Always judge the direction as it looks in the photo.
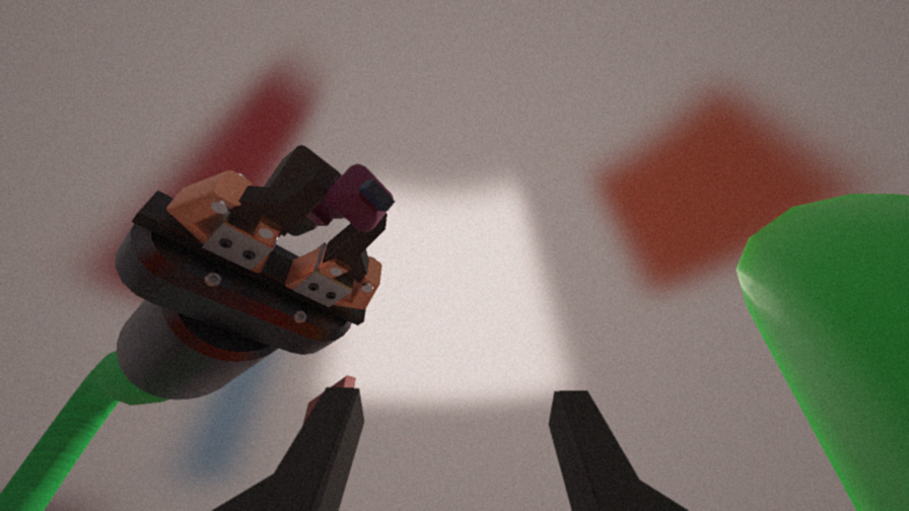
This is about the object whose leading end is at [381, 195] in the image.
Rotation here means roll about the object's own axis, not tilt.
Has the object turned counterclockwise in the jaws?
no
